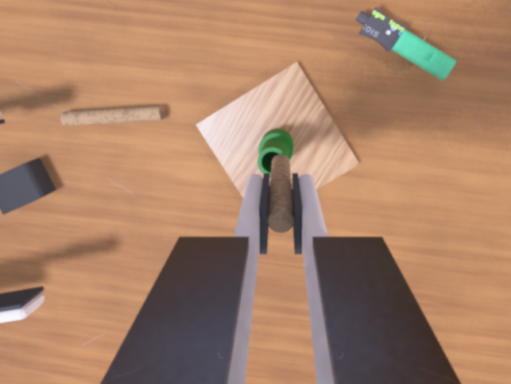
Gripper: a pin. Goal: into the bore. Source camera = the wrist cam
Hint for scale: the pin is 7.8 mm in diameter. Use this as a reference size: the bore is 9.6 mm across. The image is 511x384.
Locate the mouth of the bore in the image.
(272, 162)
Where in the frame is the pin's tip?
(280, 162)
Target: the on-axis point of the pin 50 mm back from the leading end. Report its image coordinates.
(280, 214)
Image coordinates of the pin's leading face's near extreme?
(282, 154)
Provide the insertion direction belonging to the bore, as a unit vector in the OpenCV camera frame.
[0.06, -0.11, 0.99]
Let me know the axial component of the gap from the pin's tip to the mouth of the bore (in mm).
0.4 mm
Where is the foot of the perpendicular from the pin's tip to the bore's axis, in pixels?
(272, 162)
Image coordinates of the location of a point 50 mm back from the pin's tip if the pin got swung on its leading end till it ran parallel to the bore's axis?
(271, 209)
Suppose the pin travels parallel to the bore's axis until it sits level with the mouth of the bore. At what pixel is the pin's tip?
(280, 162)
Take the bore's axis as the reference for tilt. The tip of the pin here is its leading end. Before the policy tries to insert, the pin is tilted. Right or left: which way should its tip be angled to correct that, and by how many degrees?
Right, 4 degrees
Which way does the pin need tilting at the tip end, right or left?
Right
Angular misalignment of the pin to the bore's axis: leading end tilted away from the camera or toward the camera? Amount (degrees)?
Toward, 1°
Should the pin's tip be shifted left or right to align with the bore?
Left
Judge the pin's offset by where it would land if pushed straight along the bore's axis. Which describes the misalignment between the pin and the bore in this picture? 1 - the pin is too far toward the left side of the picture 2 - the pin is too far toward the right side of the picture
2
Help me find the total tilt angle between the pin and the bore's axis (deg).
4°
